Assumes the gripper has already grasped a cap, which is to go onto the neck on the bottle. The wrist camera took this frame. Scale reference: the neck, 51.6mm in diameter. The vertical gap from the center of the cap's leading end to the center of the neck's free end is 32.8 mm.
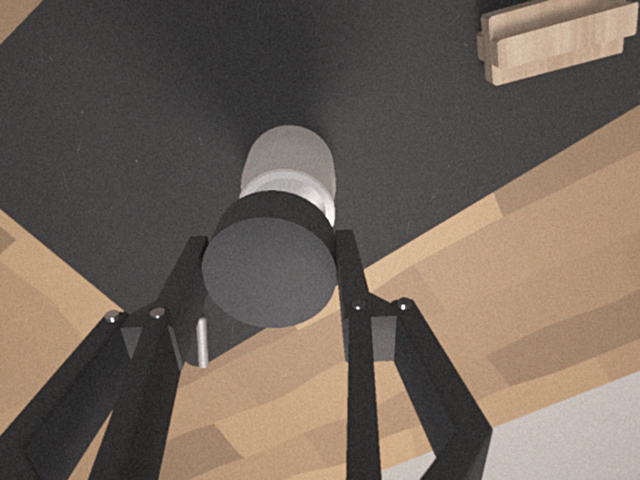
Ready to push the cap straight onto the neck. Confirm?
Not yet. Tilt the cap's back end 2° right, pivoting on its leading end. Move the cap 3 mm right and 1 mm farther from the camera. Then slide it straight on.
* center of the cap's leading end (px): (275, 244)
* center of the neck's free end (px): (285, 215)
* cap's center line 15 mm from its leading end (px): (272, 262)
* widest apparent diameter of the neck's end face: 94 px
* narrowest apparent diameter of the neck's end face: 83 px
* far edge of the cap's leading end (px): (270, 292)
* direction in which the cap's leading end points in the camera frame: [0.02, -0.51, 0.86]
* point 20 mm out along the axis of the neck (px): (284, 234)
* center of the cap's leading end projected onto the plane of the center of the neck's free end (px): (279, 213)
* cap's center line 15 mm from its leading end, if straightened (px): (273, 262)
